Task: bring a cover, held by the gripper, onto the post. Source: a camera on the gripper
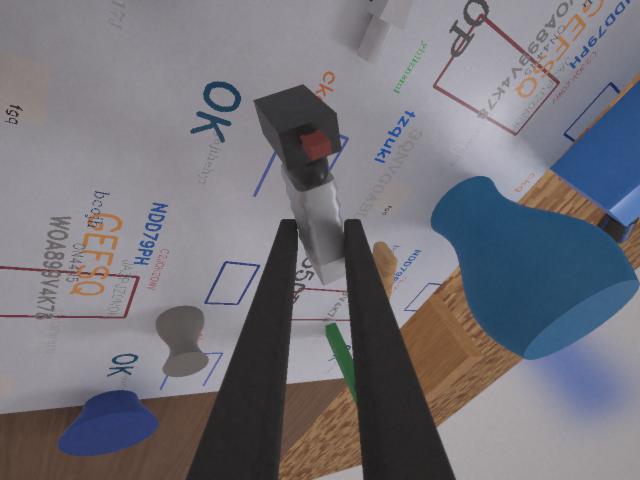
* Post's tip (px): [385, 250]
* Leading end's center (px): [326, 264]
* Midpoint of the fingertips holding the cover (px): [320, 232]
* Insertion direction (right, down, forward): [0.01, 0.70, 0.71]
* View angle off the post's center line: 43.3 degrees
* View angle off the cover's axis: 42.7 degrees
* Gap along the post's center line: 3.0 mm
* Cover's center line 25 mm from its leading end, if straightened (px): [326, 213]
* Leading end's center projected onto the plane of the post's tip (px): [326, 269]
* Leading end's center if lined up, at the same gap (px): [386, 245]
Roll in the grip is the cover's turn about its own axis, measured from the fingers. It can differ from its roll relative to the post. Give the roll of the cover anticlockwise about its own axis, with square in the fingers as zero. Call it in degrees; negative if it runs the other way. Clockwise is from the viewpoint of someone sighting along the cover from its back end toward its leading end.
22.6
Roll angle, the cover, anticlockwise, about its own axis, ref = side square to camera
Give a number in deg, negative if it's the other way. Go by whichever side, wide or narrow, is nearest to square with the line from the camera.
14.0
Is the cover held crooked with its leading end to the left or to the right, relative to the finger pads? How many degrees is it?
9.1 degrees right
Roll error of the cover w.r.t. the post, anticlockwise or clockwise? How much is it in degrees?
1.8 degrees anticlockwise
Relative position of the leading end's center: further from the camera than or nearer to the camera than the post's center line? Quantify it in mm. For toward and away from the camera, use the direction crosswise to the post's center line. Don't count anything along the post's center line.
12.1 mm nearer
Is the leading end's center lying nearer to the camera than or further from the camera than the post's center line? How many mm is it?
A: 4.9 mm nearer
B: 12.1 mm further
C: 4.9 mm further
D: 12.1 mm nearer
D
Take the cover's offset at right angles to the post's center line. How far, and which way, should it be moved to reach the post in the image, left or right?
21.9 mm right
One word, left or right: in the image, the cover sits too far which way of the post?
left
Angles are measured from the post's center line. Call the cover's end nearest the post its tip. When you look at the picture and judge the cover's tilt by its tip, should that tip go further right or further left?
The tip should go further left.
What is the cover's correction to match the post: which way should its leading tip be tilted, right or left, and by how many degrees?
Left, 8.4 degrees
